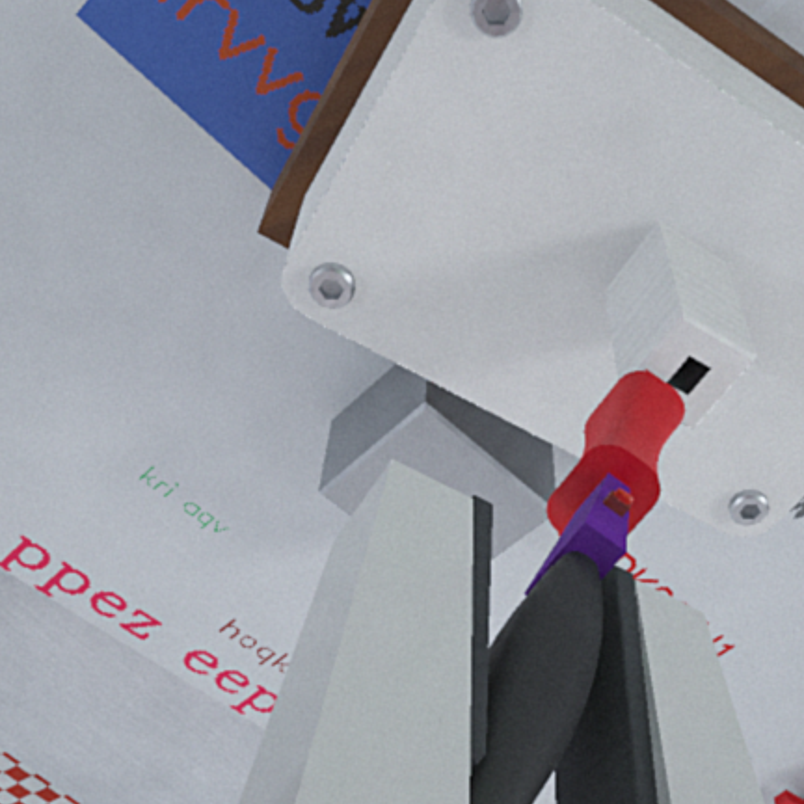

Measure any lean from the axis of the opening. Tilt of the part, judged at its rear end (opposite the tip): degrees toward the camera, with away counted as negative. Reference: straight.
13°

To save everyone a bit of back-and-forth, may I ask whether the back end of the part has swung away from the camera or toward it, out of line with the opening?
Toward

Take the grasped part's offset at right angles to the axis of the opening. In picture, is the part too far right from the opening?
No

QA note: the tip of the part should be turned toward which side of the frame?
Left
